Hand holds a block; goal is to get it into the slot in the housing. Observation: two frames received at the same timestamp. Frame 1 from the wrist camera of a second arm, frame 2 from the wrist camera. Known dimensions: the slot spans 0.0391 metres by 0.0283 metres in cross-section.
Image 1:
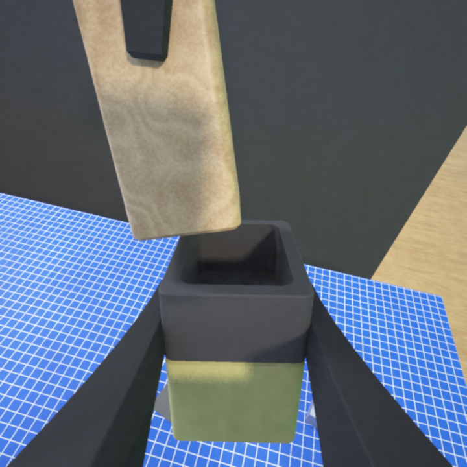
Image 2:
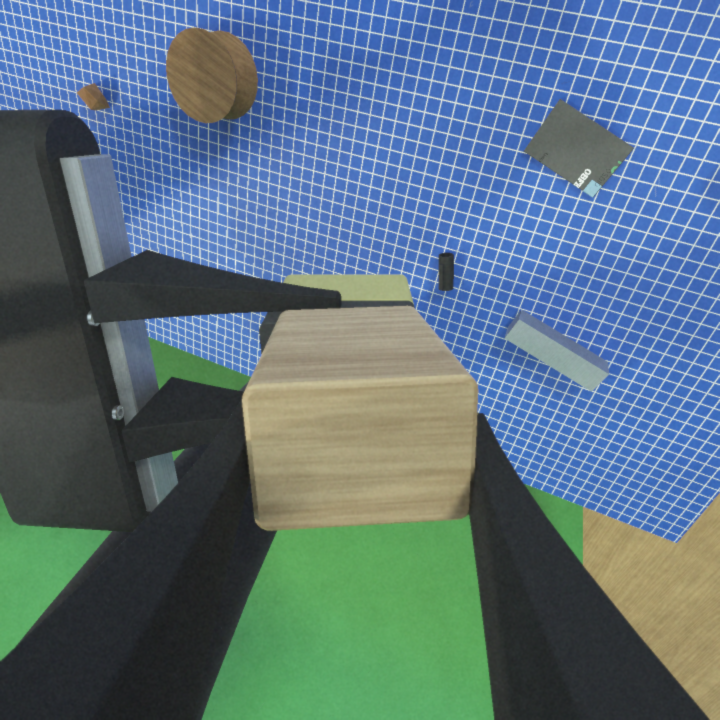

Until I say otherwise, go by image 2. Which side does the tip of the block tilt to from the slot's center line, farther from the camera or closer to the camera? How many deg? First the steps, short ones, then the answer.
Tip at (349, 354)
50 mm back along its center line: (360, 432)
If it were straight, that would be at (342, 466)
The difference has a component of 33.3 px closer to the camera
At about 4.47 px/mm, that's 33.3 / 4.47 = 7.4 mm
Its rear end leans asin(7.4 / 50) = 9° that way, so its tip points farther from the camera
Answer: 9° farther
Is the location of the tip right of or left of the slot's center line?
right
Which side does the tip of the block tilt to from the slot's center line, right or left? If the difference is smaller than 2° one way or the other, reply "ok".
left
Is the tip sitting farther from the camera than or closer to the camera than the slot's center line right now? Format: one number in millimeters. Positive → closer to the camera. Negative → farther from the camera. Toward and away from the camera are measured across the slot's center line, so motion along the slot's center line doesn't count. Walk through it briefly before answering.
Image 2: tip at (349, 354), slot at (340, 378)
Image 1: tip at (195, 214), slot at (236, 248)
Let g be the gap along the axis, d the offset away from image 2's camera, and s the offset to the right in image 2
s ≈ 2.0 mm
In image 2 it looks -6.9 mm out along the axis: 0.47 g + 0.89 d - 0.01 s = -6.9
In image 1 it looks 9.8 mm out along the axis: 0.89 g - 0.04 d + 0.44 s = 9.8
Solving: g = 9.5 mm, d = -12.7 mm
Answer: 12.7
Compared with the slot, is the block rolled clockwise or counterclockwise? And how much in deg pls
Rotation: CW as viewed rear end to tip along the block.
1° counterclockwise
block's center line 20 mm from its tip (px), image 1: (182, 144)
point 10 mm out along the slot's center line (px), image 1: (237, 217)
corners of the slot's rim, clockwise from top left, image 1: (197, 223), (277, 224), (295, 286), (177, 284)
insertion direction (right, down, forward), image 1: [-0.01, 0.91, 0.40]
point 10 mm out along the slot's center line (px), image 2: (339, 394)
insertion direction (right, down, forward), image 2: [0.01, -0.43, 0.90]
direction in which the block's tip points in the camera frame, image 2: [-0.06, -0.29, 0.95]
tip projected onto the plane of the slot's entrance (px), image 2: (350, 341)
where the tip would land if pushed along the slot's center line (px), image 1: (196, 243)
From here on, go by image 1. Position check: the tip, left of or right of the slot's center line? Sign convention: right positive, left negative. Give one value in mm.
-12.2
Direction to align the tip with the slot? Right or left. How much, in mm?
12.2 mm right
